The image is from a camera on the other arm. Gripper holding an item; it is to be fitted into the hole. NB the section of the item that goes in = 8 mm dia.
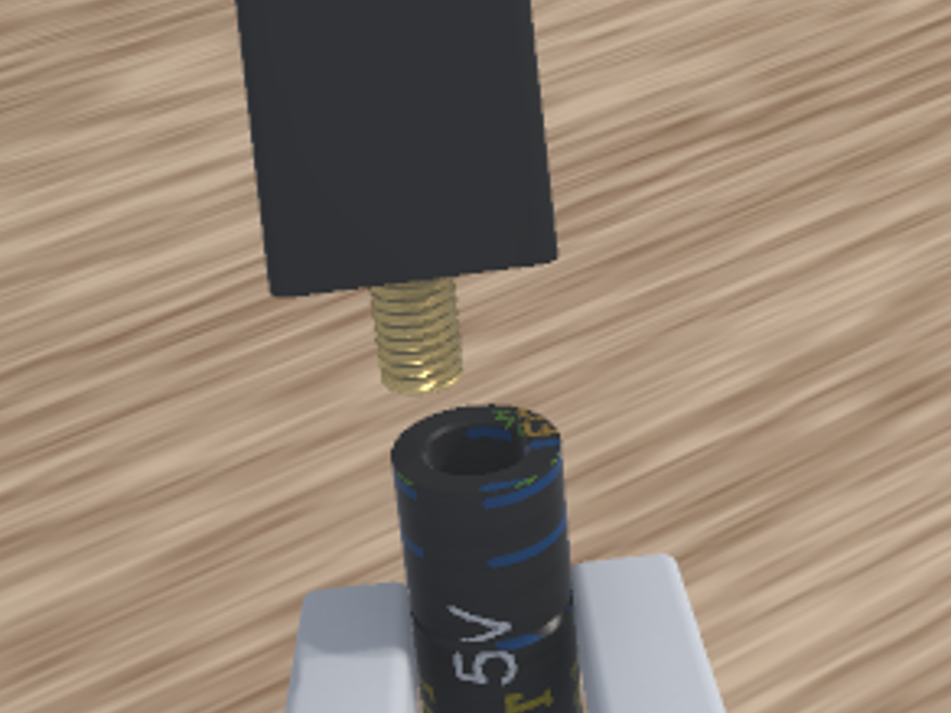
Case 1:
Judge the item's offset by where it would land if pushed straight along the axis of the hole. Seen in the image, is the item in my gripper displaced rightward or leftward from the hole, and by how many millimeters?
Leftward, 4.2 mm
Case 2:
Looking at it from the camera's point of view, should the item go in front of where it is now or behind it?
front
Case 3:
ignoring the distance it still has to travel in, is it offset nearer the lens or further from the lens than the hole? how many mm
further from the lens, 1.8 mm
